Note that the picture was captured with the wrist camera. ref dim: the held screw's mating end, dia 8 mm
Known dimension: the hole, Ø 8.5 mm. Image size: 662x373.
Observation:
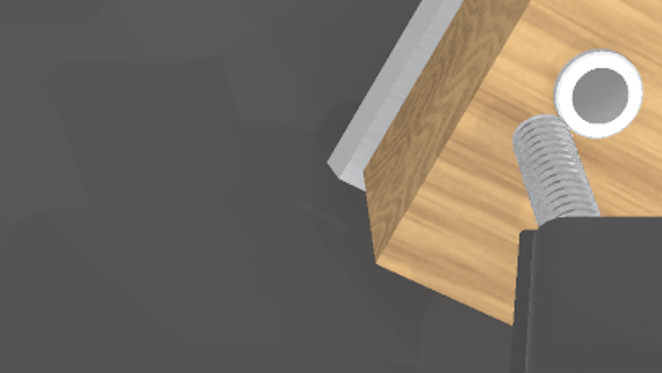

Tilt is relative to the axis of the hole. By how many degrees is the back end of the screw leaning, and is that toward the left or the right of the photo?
2°, toward the right.

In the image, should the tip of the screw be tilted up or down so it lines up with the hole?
down

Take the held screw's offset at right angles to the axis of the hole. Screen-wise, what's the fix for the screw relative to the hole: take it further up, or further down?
Take it further up on the screen.

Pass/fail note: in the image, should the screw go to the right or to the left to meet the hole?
To the right
